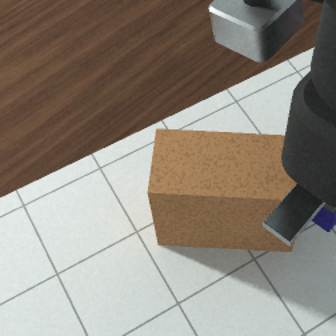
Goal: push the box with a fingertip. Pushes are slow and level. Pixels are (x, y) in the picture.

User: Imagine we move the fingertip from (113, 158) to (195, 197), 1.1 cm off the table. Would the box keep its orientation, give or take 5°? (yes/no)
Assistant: yes
